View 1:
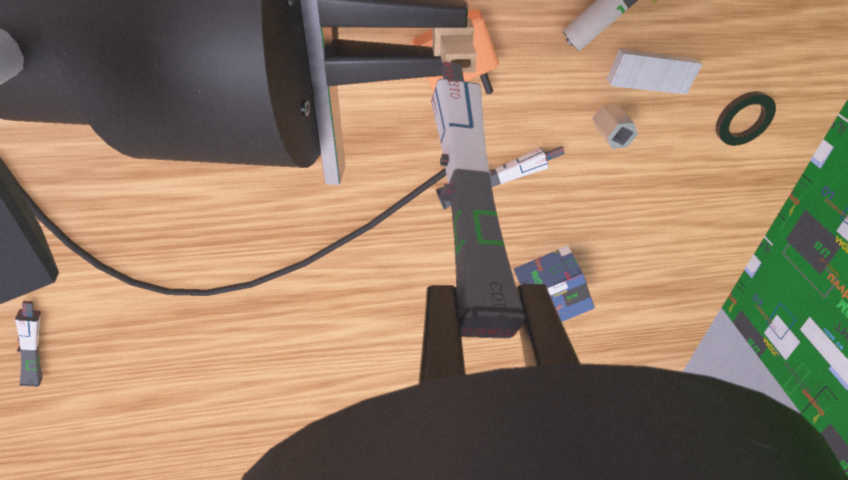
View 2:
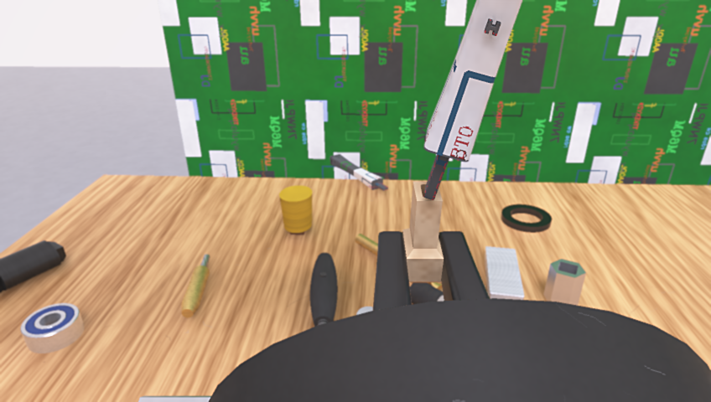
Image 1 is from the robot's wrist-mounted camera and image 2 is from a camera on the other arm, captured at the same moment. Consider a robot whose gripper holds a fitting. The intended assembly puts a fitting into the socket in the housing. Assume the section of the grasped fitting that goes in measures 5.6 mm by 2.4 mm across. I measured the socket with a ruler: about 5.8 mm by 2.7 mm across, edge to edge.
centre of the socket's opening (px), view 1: (460, 63)
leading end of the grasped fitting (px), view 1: (451, 65)
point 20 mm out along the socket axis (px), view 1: (471, 97)
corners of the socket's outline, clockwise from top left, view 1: (451, 59), (471, 58), (470, 67), (450, 68)
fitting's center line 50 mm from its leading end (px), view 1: (472, 201)
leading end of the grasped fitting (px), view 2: (429, 193)
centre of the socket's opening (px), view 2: (427, 190)
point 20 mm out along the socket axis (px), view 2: (435, 107)
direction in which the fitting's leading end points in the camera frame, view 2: [-0.21, 0.82, 0.53]
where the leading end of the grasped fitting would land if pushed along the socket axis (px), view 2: (429, 197)
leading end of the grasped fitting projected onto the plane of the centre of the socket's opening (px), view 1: (451, 64)
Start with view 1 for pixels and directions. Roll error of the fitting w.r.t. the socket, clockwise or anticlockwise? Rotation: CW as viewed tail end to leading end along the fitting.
clockwise
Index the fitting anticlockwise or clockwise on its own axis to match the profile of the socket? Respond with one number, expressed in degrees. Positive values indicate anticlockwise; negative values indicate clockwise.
11
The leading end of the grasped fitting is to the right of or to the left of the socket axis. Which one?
left
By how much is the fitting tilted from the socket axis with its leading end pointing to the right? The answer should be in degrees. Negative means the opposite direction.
5
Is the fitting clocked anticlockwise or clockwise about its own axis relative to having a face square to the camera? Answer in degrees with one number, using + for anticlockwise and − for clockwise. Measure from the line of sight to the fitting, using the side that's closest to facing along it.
-22
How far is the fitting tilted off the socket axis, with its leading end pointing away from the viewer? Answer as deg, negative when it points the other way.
-11
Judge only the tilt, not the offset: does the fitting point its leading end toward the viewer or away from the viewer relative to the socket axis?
toward
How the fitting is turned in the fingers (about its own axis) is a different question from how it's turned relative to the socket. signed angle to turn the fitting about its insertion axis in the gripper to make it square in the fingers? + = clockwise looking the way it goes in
-12°
